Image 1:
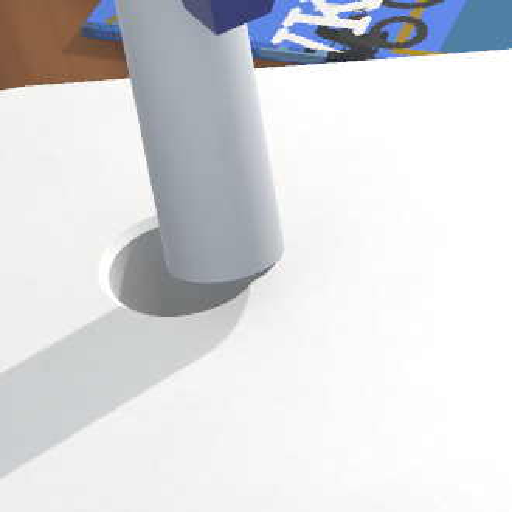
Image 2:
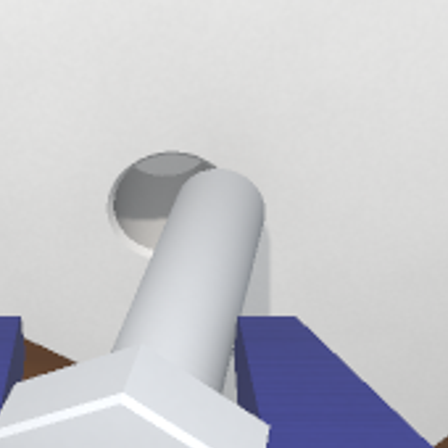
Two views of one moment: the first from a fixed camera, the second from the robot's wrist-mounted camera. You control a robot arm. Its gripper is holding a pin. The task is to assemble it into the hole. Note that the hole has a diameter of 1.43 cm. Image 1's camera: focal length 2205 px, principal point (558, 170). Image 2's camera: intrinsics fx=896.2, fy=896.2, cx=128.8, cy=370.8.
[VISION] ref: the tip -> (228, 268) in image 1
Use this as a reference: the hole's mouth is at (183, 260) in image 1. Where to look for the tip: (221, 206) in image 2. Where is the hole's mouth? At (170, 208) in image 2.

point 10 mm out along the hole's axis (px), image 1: (166, 177)
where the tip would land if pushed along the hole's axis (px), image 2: (220, 196)
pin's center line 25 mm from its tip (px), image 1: (181, 14)
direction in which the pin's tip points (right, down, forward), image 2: [0.23, -0.59, 0.77]
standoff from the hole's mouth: 2.1 mm
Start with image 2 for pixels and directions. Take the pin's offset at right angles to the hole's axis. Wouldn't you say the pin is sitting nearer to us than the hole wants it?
Yes
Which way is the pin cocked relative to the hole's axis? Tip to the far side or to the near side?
far side
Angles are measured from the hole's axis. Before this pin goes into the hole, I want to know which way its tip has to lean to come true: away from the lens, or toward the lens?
Toward the lens
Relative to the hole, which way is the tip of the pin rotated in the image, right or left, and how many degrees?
Right, 12 degrees
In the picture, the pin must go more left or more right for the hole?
More left
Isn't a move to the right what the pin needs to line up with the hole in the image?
No
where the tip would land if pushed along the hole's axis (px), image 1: (231, 285)
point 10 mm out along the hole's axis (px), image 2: (173, 256)
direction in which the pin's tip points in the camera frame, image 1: [0.10, 0.91, 0.40]
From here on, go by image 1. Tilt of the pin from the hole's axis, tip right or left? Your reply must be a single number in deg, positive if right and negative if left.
0
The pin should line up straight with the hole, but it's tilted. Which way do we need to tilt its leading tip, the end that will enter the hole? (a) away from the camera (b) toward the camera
a
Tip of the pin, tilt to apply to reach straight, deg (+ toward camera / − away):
-14°
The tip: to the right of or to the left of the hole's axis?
right
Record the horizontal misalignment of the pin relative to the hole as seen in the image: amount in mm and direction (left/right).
4.0 mm right
